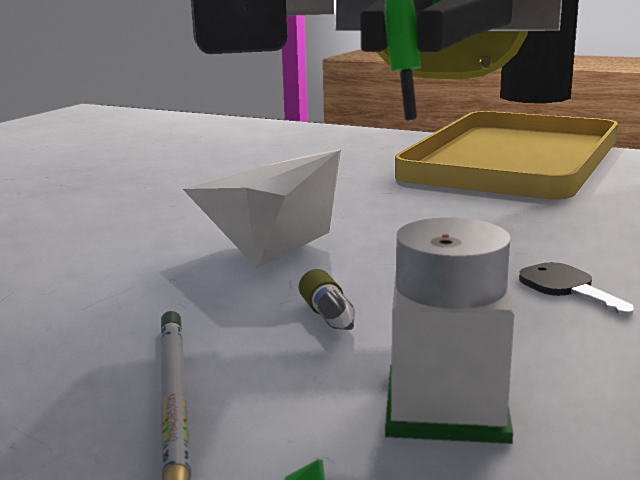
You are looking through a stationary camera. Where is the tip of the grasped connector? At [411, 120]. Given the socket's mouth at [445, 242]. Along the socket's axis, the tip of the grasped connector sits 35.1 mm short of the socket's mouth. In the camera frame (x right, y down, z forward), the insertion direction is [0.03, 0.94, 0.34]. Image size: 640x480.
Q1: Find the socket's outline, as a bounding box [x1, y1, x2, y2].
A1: [439, 239, 452, 244]
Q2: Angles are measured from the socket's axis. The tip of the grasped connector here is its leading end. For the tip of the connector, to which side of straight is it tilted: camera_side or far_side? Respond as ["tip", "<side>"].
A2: ["tip", "camera_side"]
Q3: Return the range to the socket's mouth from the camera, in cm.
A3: 22.7 cm
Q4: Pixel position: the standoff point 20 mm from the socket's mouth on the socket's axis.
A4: [448, 175]
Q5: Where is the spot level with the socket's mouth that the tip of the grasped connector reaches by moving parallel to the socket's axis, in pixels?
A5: [409, 238]
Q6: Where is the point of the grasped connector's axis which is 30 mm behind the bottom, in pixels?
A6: [399, 10]
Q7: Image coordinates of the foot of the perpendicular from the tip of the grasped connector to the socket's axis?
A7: [449, 122]
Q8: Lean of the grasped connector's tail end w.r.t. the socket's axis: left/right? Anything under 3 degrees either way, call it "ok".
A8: Left
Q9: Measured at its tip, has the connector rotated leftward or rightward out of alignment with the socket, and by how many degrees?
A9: Rightward, 7.2°
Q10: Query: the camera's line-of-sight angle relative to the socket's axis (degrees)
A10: 69.8 degrees
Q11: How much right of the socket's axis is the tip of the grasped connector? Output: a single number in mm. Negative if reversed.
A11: -10.6
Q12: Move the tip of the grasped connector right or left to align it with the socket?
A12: Right
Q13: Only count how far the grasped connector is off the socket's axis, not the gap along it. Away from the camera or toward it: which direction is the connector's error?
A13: Away from the camera.
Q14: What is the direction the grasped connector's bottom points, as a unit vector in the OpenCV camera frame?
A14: [0.12, 0.99, 0.12]
